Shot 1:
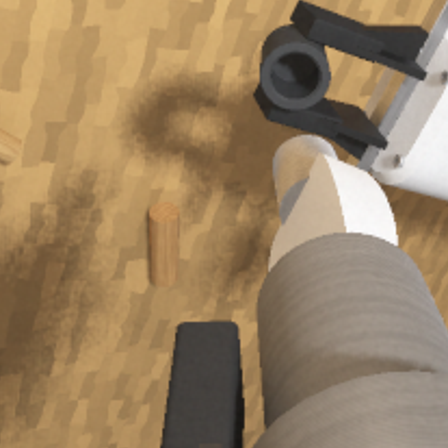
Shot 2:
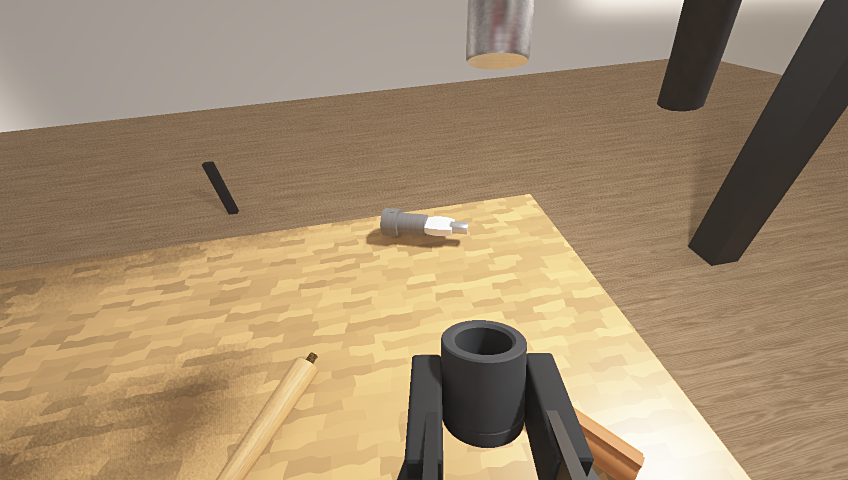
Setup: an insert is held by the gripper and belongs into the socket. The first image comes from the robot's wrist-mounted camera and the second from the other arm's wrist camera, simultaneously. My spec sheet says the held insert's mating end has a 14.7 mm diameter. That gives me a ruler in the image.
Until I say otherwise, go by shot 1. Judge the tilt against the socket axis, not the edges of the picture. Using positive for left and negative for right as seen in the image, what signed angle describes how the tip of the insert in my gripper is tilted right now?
3.8°
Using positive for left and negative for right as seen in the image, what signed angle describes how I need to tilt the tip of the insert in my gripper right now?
-3.8°
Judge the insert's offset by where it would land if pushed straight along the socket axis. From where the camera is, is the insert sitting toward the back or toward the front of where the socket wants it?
front
